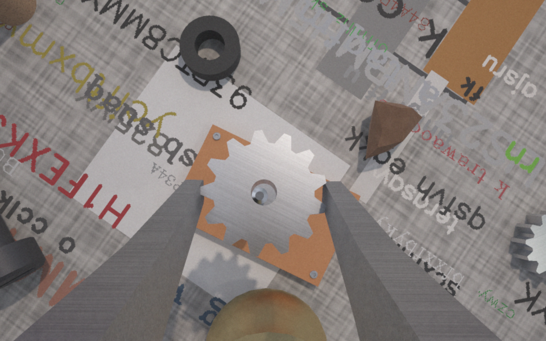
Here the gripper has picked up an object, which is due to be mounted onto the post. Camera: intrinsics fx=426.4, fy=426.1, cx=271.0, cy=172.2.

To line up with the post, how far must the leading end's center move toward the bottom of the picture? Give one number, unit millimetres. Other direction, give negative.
+0.2
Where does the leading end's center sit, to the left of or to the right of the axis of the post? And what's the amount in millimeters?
Right, 1.7 mm
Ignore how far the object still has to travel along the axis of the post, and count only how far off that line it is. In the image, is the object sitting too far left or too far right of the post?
Right
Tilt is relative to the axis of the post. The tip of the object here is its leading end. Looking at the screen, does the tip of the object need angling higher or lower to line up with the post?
Higher
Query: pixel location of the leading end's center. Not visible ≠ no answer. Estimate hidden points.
(263, 195)
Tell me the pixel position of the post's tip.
(259, 195)
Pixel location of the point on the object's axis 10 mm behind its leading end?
(263, 193)
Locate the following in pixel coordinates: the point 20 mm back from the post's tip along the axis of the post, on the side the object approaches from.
(259, 195)
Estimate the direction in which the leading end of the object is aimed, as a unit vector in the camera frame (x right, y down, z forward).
[-0.02, 0.12, 0.99]
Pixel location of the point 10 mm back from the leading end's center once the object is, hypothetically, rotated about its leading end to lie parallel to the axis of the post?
(264, 195)
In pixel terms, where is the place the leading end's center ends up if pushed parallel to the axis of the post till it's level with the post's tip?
(263, 195)
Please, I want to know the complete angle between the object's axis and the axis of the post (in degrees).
4°
